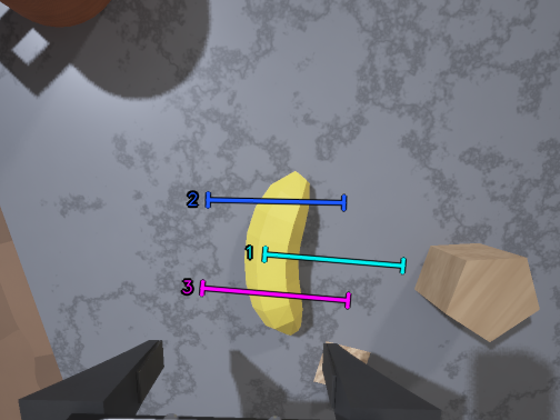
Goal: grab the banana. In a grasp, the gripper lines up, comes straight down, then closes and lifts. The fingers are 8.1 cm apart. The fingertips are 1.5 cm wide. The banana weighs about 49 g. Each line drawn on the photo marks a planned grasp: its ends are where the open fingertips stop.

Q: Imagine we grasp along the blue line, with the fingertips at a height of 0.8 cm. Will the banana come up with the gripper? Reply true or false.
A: true
